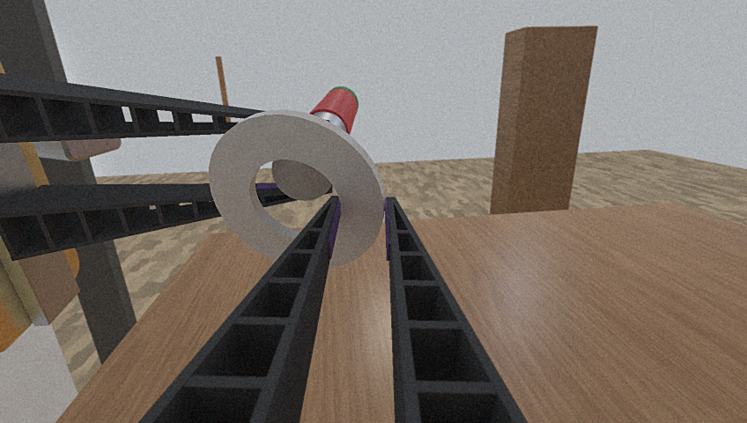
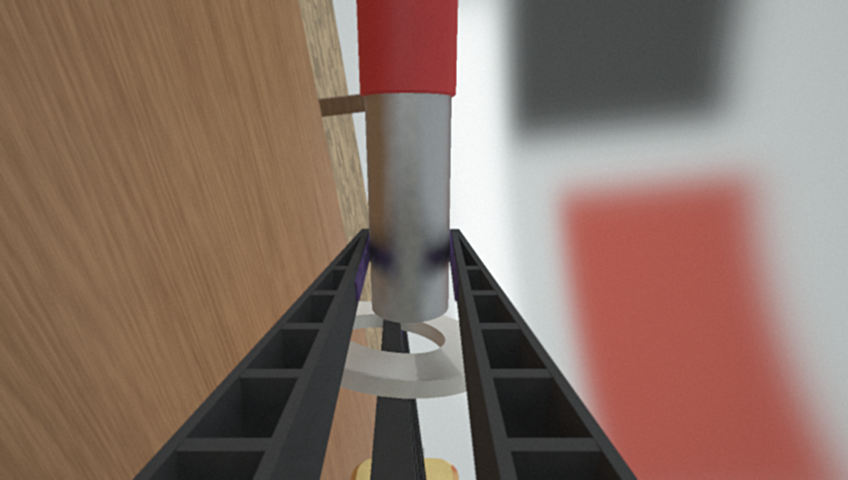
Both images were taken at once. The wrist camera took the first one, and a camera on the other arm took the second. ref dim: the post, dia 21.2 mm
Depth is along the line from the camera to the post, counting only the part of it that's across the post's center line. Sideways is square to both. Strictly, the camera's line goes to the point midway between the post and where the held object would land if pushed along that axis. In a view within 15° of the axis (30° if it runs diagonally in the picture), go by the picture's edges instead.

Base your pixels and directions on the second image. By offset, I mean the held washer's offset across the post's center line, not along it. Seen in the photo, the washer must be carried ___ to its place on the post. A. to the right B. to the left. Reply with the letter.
A
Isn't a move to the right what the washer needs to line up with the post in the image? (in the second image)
Yes
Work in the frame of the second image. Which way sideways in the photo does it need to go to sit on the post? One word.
right
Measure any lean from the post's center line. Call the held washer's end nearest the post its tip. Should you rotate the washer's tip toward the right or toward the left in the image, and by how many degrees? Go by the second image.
Toward the left, 9.2°
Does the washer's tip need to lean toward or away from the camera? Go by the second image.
It needs to lean toward the camera.
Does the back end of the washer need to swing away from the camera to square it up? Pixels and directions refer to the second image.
Yes
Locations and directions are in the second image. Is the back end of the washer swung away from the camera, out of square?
No
